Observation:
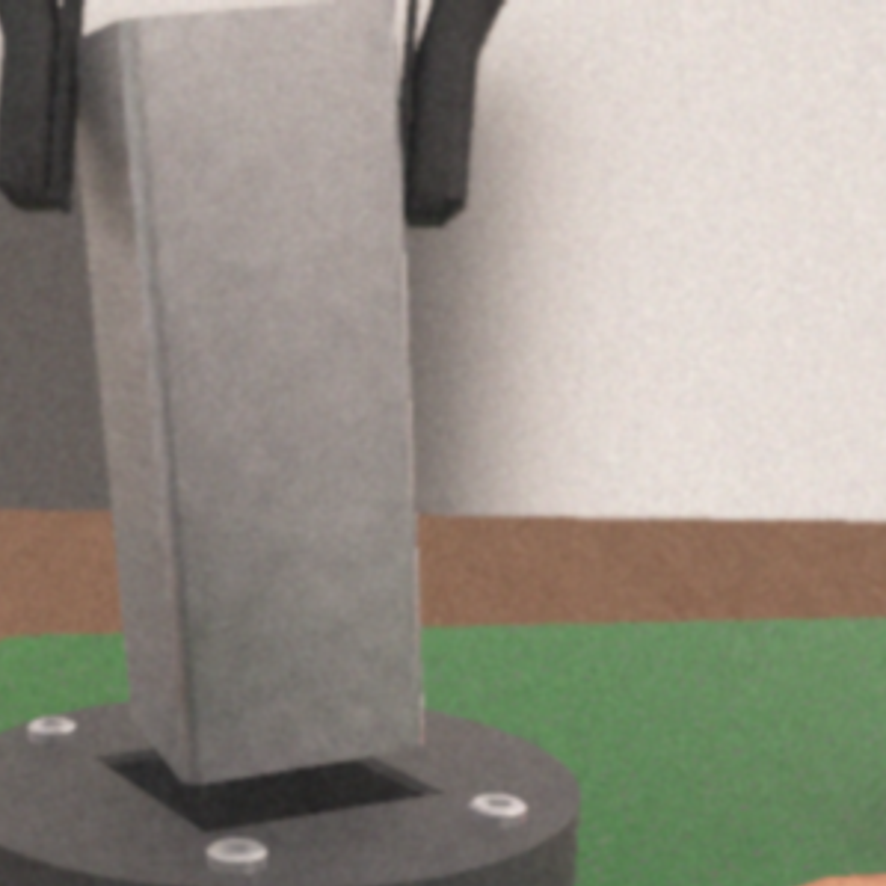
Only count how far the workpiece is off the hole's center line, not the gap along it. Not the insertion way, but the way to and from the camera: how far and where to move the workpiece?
1.9 mm farther from the camera
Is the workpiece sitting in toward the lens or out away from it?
in
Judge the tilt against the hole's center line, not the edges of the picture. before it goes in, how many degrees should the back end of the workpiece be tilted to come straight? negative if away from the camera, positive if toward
-2°
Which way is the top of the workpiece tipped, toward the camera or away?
toward
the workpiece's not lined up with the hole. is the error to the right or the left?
to the right
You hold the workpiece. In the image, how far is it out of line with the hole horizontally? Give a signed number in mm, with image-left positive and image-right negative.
-1.1 mm
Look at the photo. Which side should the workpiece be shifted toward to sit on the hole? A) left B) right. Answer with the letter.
A
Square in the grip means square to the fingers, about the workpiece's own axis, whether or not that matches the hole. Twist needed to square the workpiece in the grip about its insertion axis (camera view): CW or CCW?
CW
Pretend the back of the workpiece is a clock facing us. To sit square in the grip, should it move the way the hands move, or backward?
It should move the way the hands move, 21°.
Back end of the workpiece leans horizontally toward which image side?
Left
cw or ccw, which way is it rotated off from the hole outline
cw
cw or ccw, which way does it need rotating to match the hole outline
ccw
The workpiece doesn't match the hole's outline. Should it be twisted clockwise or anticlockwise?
anticlockwise
